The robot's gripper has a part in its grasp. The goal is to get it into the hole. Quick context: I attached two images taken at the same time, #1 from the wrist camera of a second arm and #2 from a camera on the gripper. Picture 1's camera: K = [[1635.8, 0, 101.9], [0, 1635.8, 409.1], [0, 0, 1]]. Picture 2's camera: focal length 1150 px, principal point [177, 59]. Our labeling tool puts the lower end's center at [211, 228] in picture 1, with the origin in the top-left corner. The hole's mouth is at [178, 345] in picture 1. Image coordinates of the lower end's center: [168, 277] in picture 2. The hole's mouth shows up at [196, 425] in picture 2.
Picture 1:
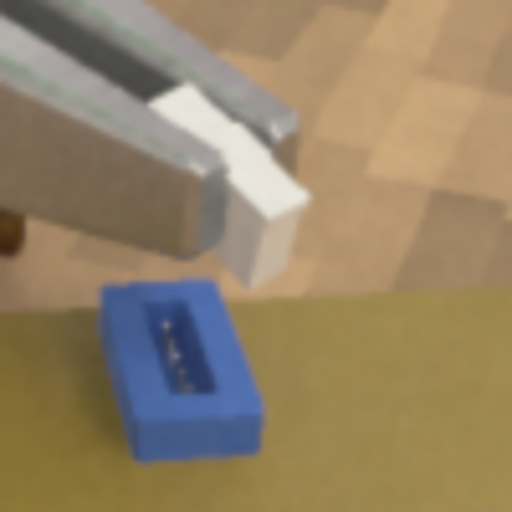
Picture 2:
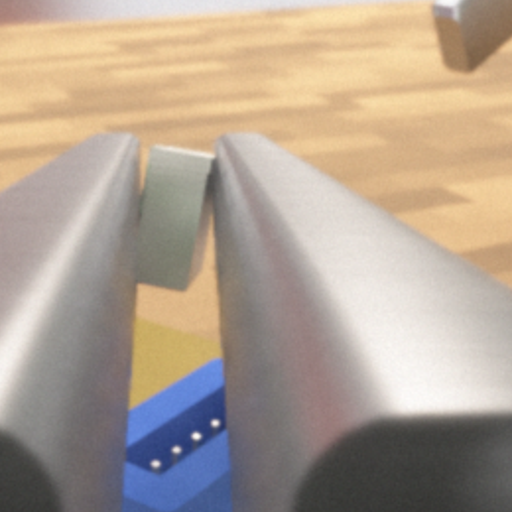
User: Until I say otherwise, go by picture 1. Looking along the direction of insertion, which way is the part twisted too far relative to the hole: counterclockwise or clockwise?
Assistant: counterclockwise

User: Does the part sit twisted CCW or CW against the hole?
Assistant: It sits twisted 30° CCW.

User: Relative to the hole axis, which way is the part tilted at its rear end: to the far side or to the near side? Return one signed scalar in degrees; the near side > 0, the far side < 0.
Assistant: 17

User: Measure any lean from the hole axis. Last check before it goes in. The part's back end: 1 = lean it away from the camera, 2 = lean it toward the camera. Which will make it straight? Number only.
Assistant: 1

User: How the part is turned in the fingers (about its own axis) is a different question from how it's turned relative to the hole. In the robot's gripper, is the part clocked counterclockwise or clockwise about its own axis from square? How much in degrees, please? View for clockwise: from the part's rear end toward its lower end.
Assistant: Clockwise, 6°

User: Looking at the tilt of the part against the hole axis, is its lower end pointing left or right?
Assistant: Left

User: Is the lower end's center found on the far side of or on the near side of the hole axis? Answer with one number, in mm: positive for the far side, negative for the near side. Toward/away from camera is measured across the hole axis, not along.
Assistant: 2

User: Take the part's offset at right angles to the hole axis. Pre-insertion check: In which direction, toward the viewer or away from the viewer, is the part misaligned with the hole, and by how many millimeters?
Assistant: Away from the viewer, 2 mm
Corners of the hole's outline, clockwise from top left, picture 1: [140, 302], [186, 299], [219, 392], [169, 395]
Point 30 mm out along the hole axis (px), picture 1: [192, 165]
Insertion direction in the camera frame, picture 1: [-0.04, 0.80, 0.60]
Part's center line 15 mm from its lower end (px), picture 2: [189, 159]
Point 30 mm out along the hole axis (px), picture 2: [197, 198]
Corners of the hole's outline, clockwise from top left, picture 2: [112, 456], [227, 382], [272, 397], [160, 476]
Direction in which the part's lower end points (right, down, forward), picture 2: [-0.18, 0.98, -0.07]
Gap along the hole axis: 19 mm
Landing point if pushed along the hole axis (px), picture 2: [168, 419]
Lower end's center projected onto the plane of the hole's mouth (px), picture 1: [201, 340]

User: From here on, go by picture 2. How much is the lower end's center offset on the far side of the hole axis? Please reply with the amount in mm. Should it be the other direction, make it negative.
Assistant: 1

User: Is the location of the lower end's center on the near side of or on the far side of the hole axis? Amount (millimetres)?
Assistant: Far side, 1 mm

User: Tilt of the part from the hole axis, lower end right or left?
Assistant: Left

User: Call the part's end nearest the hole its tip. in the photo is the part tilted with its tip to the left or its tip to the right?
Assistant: left

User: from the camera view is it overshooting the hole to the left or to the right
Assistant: to the left
